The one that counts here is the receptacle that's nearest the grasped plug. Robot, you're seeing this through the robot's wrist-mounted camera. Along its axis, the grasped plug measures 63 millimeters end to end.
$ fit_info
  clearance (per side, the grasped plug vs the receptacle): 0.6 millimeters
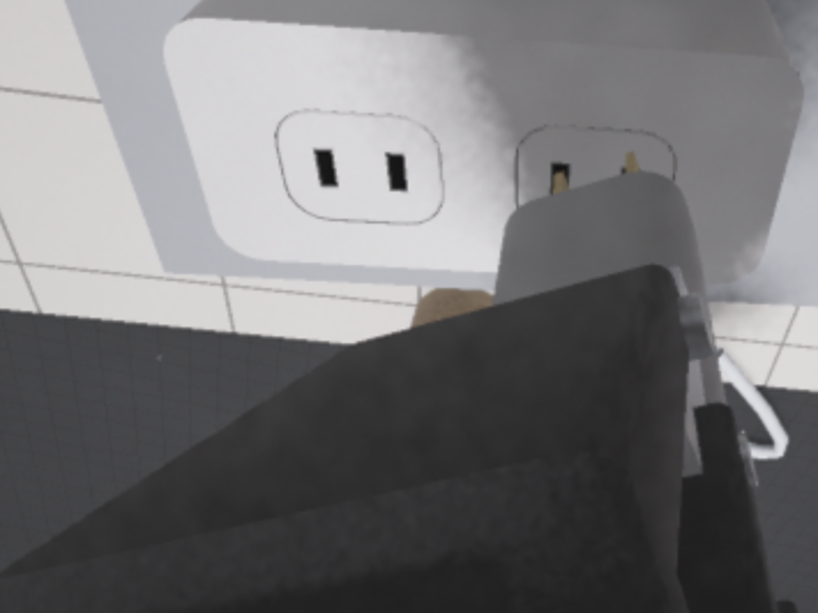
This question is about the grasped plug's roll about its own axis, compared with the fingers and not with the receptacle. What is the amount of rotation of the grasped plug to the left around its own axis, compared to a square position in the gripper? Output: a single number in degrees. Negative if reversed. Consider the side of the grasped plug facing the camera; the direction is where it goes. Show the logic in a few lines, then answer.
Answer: Across its tip, its midline runs from (561, 188) to (638, 165)
Square in the fingers, that would run from (561, 188) to (638, 165)
So it's rolled about 0°
=> 0

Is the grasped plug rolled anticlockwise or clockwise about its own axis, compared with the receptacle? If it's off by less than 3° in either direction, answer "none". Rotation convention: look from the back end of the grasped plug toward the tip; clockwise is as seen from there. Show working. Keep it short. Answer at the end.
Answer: Across its tip, its midline runs from (561, 188) to (638, 165)
Matched to the receptacle, that would run from (558, 174) to (640, 179)
So it's rolled about 22° anticlockwise
=> anticlockwise

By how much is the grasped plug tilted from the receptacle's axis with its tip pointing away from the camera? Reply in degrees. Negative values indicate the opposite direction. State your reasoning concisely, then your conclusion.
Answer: If it were straight, the grasped plug would be seen about 32° from end-on
It's seen about 30° from end-on
Its back end leans 32 - 30 = 2° nearer to the camera, so its tip points further from the camera
=> 2

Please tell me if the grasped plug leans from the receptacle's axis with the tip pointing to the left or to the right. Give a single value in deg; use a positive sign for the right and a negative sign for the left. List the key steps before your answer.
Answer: Tip at (599, 177)
20 mm back along its center line: (600, 243)
If it were straight, that would be at (600, 247)
The difference has a component of 0.3 px to the right
At about 6.49 px/mm, that's 0.3 / 6.49 = 0.0 mm
Its back end leans asin(0.0 / 20) = 0° that way
=> 0

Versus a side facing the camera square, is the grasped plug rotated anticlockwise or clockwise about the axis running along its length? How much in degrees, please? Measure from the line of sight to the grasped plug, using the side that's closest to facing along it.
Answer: anticlockwise, 18°

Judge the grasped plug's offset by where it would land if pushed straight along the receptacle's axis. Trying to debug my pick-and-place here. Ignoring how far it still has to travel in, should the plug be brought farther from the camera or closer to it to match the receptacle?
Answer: Farther

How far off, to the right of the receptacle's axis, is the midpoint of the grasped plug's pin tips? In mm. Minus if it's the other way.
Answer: 0.9
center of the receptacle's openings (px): (594, 184)
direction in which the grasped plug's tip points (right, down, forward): [-0.01, -0.62, 0.79]
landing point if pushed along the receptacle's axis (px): (599, 158)
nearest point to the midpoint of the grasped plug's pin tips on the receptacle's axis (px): (594, 203)
